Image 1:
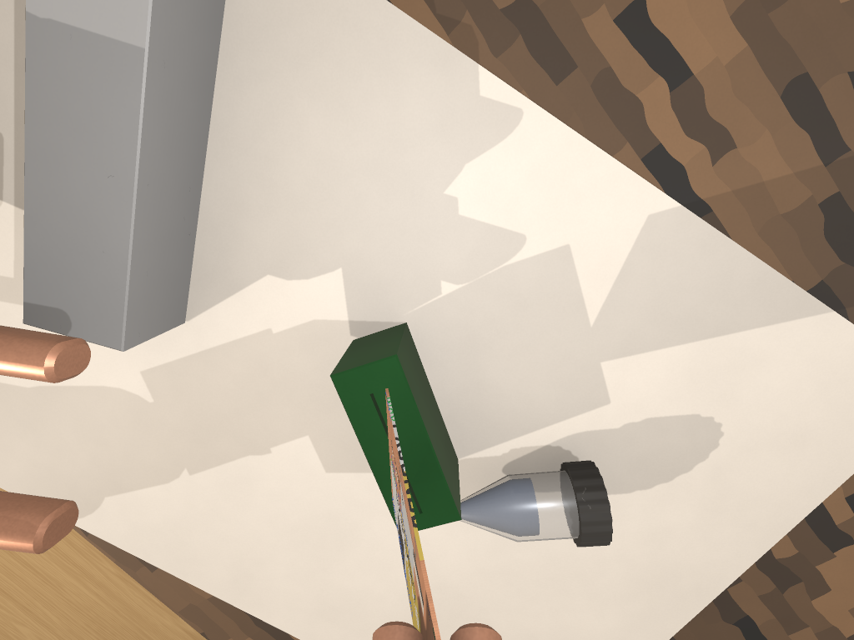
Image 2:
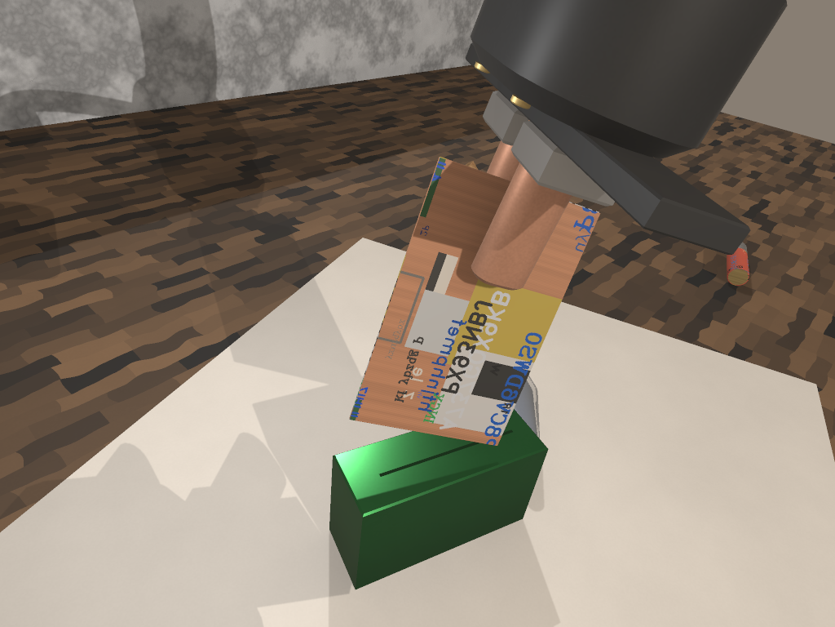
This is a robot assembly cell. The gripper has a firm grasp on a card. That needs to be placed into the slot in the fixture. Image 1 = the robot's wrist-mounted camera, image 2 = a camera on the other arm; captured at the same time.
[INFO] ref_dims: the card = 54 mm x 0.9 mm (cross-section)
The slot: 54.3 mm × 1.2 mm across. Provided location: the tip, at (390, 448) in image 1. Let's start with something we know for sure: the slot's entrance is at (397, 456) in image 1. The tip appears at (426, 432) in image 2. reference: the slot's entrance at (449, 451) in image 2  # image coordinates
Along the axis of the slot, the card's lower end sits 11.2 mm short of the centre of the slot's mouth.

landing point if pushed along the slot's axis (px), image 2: (422, 455)
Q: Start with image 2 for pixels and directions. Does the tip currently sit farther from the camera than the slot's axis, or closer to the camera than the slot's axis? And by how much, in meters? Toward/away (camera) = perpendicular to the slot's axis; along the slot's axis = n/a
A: closer, 0.004 m
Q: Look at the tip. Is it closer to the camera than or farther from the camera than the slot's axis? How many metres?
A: closer, 0.004 m
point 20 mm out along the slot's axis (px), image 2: (458, 411)
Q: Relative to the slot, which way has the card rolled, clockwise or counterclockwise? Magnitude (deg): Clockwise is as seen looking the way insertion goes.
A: clockwise, 18 deg
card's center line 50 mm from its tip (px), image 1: (417, 596)
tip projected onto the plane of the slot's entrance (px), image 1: (393, 432)
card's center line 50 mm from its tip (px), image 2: (479, 297)
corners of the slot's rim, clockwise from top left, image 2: (381, 473), (509, 430), (510, 432), (383, 475)
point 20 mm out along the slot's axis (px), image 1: (391, 489)
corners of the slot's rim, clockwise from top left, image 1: (370, 396), (374, 395), (421, 511), (418, 511)
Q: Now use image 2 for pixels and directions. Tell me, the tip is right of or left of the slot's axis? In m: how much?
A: left, 0.009 m
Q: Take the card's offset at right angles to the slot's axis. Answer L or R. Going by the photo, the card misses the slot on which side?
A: L
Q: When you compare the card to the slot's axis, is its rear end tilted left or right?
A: right
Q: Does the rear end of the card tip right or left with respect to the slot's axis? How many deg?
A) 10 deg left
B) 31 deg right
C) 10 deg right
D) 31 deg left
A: C
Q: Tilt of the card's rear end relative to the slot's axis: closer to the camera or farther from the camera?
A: farther
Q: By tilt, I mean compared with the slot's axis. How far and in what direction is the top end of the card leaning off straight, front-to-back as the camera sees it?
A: 18° away from the camera
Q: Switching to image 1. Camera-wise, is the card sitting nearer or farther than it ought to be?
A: nearer
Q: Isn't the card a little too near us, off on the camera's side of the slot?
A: Yes
